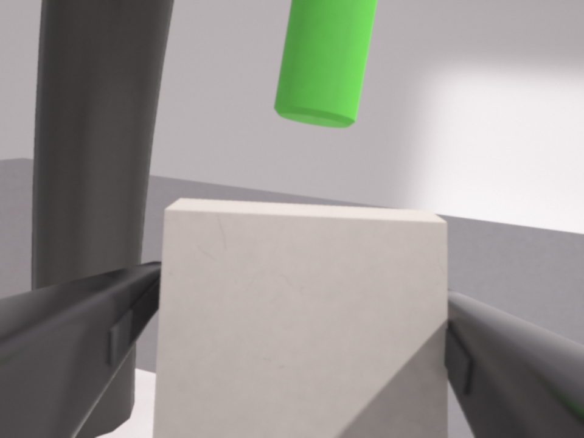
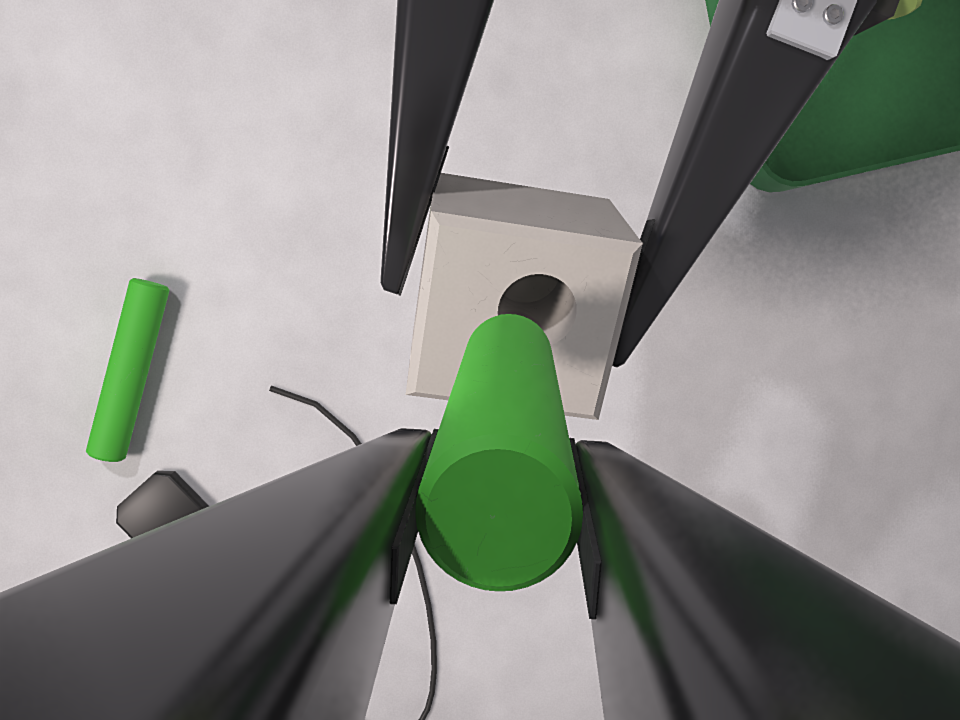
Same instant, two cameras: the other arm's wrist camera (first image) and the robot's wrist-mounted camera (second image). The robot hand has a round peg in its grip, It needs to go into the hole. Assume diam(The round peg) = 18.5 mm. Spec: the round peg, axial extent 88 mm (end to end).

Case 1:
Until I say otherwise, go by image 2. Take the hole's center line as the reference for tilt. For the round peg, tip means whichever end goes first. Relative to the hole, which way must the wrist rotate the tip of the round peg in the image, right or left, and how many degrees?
Left, 1.7 degrees

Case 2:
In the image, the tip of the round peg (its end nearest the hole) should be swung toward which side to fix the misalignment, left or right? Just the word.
left

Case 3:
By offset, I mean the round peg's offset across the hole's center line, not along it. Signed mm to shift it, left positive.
-8.3 mm

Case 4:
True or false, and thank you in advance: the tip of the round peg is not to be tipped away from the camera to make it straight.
True

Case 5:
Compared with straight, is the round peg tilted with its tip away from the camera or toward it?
It's tilted with its tip away from the camera.

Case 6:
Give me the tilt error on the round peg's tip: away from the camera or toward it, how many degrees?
Away from the camera, 13.0°
